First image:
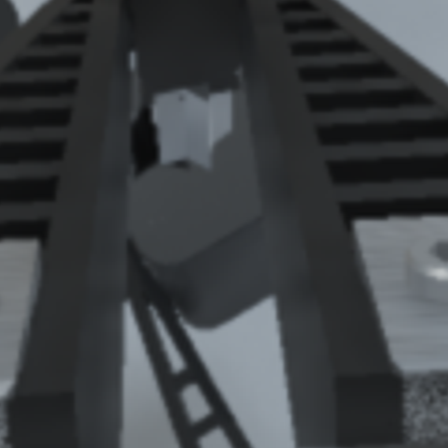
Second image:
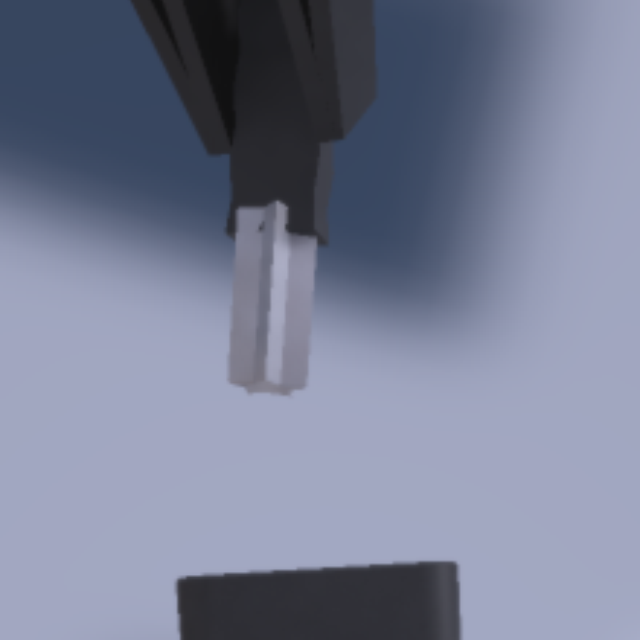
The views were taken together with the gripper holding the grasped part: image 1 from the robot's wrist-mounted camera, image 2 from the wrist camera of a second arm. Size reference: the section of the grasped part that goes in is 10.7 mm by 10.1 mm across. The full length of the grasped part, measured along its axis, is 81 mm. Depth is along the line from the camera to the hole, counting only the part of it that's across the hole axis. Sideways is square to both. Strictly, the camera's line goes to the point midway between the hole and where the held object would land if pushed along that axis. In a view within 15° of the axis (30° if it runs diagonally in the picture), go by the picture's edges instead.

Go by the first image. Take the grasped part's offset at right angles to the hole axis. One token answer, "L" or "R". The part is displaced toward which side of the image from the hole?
R
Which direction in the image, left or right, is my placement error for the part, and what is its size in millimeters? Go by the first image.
Right, 5.0 mm
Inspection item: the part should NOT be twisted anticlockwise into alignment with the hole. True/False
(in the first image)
False
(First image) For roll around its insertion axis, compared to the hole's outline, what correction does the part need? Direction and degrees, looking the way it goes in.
Counterclockwise 19°
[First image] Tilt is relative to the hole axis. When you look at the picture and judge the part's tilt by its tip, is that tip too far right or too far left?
The tip is too far left.
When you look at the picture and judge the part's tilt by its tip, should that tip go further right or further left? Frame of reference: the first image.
The tip should go further right.
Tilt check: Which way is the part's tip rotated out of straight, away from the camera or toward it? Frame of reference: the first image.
The tip is rotated 2° toward the camera.
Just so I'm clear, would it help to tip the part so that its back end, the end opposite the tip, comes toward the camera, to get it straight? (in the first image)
Yes
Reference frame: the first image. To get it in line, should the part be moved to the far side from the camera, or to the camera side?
To the far side from the camera, 11.3 mm.
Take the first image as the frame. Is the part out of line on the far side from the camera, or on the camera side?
On the camera side, 11.3 mm.
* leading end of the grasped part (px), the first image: (190, 137)
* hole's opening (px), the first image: (152, 137)
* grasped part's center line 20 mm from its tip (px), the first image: (187, 74)
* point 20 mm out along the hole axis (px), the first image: (130, 93)
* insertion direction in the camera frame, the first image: [0.10, 0.36, 0.93]
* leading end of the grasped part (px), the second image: (267, 388)
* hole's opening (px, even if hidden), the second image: (256, 577)
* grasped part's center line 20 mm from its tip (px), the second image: (277, 233)
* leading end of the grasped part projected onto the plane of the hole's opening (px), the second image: (279, 572)
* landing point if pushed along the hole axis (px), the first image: (211, 188)
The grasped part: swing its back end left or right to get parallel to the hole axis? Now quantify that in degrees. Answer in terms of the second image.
8° left
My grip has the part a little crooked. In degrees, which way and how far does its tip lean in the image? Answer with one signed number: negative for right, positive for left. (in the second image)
8°
